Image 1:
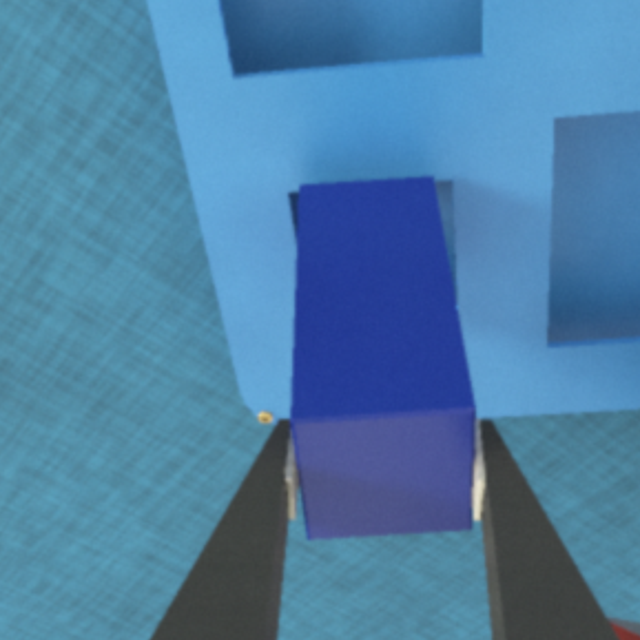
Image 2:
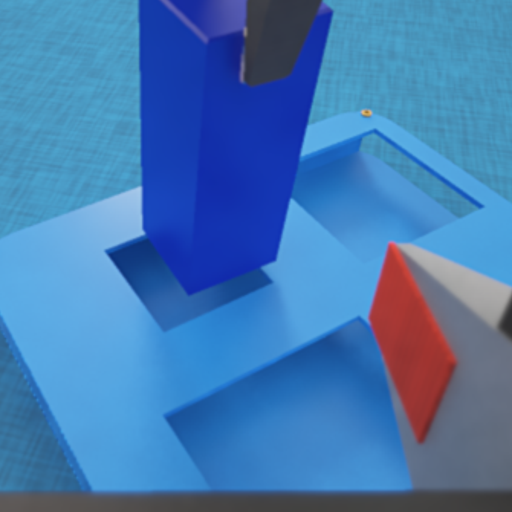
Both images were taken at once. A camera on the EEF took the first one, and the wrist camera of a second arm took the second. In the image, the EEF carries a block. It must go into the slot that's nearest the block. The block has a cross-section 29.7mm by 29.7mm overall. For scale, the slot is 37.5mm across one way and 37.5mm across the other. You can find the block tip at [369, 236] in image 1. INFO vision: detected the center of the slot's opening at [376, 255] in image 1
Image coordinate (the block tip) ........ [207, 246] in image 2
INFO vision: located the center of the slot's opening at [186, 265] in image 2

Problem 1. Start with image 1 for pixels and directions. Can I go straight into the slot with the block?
Not yet. Swing the block's tail end 3° left, pivoting on its tip. Twist it 2° counterclockwise, as seen from its tail end. Move the block 8 mm away from the camera. Then push it straight in.
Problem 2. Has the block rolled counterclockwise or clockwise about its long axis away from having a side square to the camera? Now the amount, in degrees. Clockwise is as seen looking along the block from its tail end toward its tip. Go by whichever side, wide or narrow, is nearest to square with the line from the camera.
1° clockwise
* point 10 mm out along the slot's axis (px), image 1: [376, 279]
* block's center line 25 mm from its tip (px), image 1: [373, 299]
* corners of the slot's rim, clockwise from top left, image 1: [287, 192], [452, 179], [458, 312], [309, 322]
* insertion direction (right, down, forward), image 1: [0.02, -0.64, 0.77]
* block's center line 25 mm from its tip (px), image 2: [214, 182]
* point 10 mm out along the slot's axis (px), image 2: [187, 241]
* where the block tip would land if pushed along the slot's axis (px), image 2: [207, 254]
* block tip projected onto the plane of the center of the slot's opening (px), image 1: [369, 227]
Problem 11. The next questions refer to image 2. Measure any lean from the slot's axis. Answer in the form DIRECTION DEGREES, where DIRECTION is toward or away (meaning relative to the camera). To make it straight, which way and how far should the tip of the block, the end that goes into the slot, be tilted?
toward 3
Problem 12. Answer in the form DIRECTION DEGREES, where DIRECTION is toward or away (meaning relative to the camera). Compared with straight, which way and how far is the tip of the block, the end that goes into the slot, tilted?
away 3
